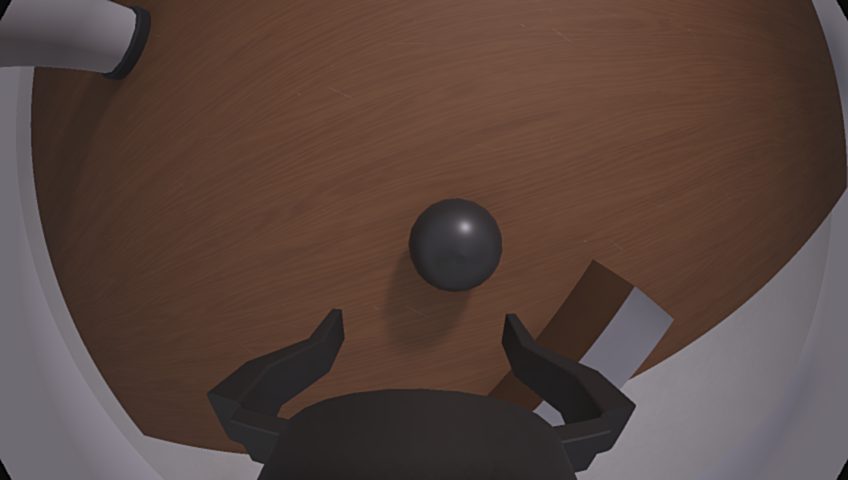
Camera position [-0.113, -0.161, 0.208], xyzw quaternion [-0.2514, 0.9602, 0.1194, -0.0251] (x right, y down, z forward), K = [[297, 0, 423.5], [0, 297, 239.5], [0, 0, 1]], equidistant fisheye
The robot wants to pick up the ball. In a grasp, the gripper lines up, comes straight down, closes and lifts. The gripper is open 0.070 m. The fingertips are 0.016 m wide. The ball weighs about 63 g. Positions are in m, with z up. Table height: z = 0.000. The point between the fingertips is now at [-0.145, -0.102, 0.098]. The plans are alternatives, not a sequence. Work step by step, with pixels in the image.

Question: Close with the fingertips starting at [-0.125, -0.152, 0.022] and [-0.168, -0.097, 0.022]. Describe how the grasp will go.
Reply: Open fingertips: [436, 188] and [451, 291]
Their height above the table: 0.022 m
Way in: clear.
The fingers overlap it by 0.037 m from their tips.
Width at the pads: 0.058 m
Once gripped, the pads press on it head-on.
Weight: about 63 g
Center of mass: [455, 245], 0.007 m horizontally from the middle of where it's gripped
The pads can hold that.
Answer: It's held firmly, and lifts cleanly.

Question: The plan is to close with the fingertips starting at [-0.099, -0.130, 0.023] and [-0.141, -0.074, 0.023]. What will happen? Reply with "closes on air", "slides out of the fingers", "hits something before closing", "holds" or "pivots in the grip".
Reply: Open fingertips: [383, 199] and [400, 300]
Their height above the table: 0.023 m
Way in: clear.
Between the pads: nothing. They close 0.004 m to the side of it.
Answer: closes on air

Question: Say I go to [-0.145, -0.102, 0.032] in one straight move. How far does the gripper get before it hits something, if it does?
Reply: Path of the gripper's tip: [423, 329] to [424, 274]
Height above the table: 0.098 m to 0.032 m
After 0.049 m, a finger hits the ball at [486, 274].
Answer: About 0.049 m

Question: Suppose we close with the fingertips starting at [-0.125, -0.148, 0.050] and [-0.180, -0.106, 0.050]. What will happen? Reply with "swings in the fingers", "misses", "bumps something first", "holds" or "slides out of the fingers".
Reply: Open fingertips: [434, 198] and [479, 307]
Their height above the table: 0.050 m
Way in: clear.
The fingers overlap it by 0.009 m from their tips.
They meet a corner or a slope.
That's too steep for friction to hold.
Answer: slides out of the fingers

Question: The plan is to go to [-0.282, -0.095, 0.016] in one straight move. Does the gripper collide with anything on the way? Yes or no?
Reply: Path of the gripper's tip: [423, 329] to [563, 346]
Height above the table: 0.098 m to 0.016 m
After 0.094 m, a finger hits the solid steel block at [584, 355].
Answer: Yes
